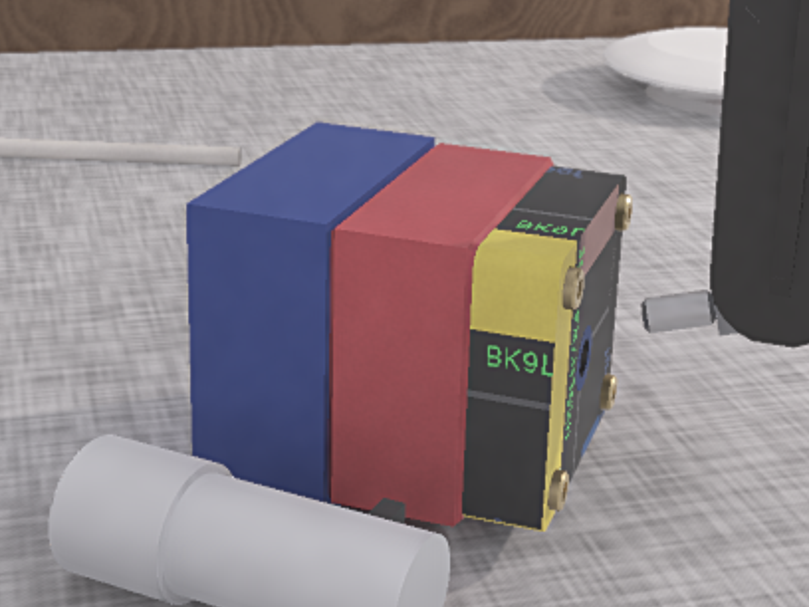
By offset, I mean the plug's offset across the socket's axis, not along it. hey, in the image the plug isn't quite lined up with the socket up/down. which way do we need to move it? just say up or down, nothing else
down
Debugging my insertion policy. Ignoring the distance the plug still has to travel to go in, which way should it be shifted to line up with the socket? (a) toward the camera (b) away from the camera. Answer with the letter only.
b
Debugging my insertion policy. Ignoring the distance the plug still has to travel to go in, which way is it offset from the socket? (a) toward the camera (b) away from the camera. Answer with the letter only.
a
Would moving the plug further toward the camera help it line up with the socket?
No
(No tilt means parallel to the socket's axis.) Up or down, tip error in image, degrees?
Down 17°
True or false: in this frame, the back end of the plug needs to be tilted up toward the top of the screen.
False
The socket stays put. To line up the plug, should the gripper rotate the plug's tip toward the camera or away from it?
Rotate the tip 5° away from the camera.
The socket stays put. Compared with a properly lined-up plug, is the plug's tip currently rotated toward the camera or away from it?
The tip is rotated 5° toward the camera.
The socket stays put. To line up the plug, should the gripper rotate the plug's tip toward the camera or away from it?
Rotate the tip 5° away from the camera.
